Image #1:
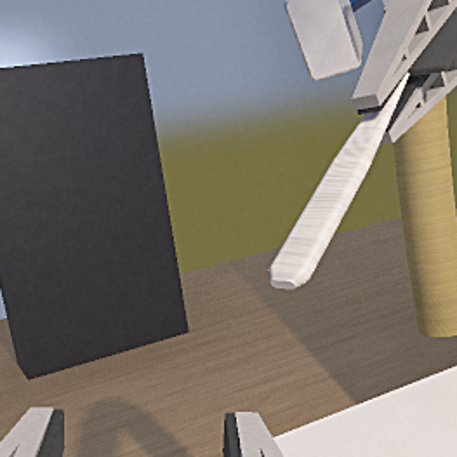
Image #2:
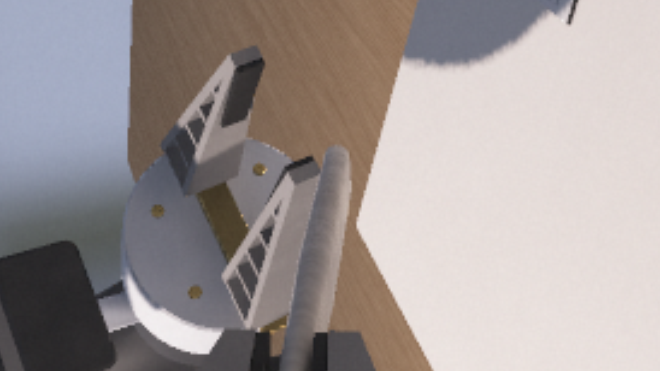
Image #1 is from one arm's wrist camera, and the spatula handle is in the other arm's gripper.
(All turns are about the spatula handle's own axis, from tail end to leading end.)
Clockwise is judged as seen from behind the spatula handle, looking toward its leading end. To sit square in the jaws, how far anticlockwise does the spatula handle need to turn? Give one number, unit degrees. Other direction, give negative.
-5.2
